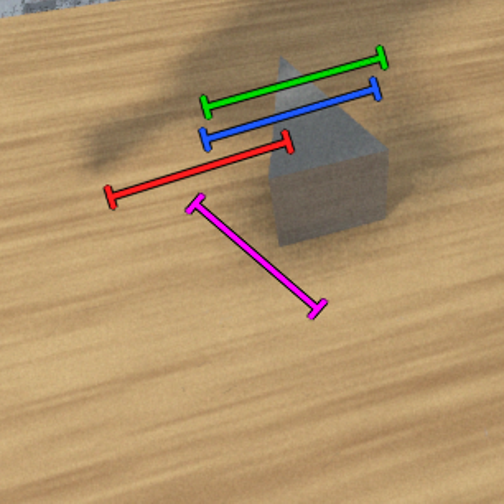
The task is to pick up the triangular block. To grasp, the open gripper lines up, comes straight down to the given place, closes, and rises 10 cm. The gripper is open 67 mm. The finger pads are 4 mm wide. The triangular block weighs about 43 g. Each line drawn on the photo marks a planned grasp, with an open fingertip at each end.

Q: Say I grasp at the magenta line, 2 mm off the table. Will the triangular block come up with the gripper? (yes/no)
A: no
